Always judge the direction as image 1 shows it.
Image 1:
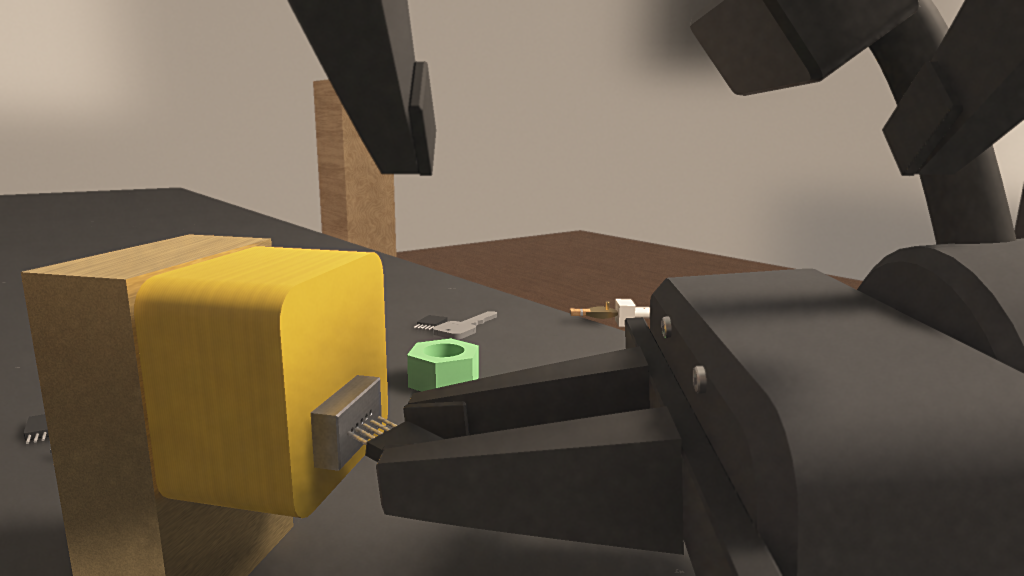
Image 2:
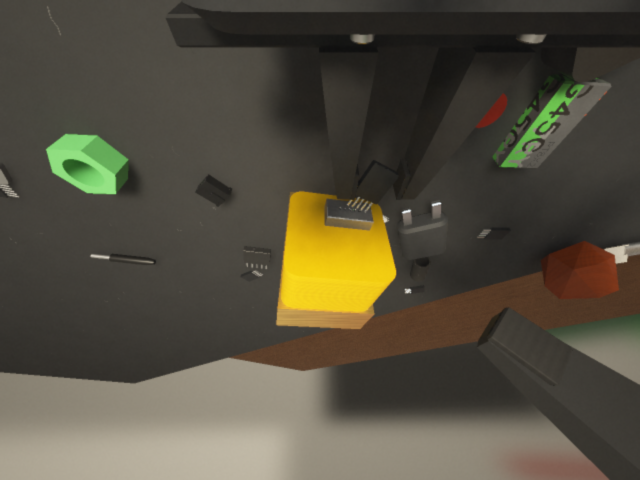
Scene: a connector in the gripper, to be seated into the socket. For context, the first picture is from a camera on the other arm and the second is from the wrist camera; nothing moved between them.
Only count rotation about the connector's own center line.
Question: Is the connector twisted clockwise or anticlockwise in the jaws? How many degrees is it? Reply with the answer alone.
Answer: 4° anticlockwise
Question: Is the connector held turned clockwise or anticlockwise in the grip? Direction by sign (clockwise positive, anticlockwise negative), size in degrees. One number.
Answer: -4
